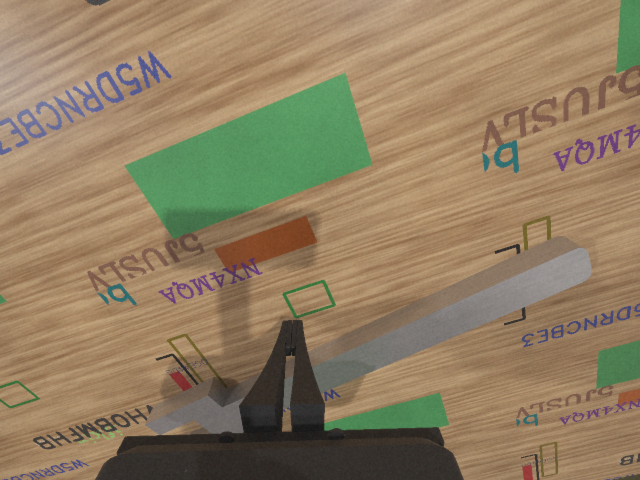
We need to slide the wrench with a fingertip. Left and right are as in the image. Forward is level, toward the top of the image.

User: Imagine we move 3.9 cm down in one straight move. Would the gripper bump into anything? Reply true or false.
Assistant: true

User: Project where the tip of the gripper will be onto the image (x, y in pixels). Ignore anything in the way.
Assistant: [296, 280]

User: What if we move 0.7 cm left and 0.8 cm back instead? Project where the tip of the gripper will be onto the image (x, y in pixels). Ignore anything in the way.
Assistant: [280, 335]

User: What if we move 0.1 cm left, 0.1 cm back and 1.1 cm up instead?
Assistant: [290, 341]

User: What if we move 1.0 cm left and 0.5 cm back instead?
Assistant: [274, 331]

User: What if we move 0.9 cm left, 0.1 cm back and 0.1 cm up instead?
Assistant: [275, 327]
